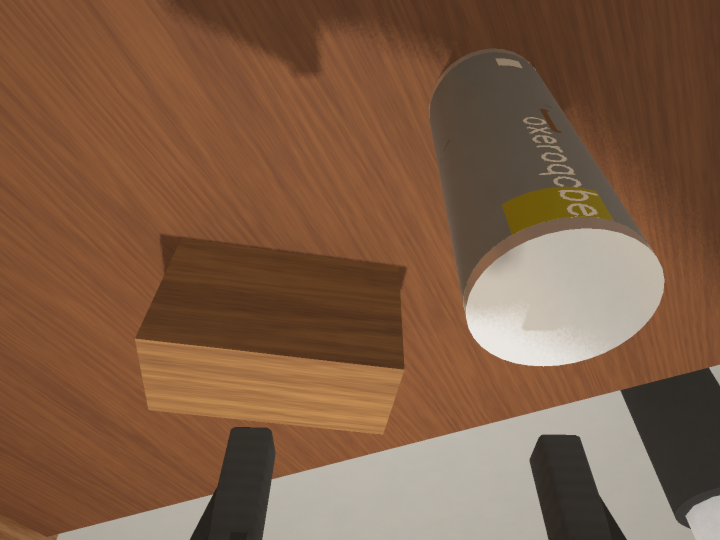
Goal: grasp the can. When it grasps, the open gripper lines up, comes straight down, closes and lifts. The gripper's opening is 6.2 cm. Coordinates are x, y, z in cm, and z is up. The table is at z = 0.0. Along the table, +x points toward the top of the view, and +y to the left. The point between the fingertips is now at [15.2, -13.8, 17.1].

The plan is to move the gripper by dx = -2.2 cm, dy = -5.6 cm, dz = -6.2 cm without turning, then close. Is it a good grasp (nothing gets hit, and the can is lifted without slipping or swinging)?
No.
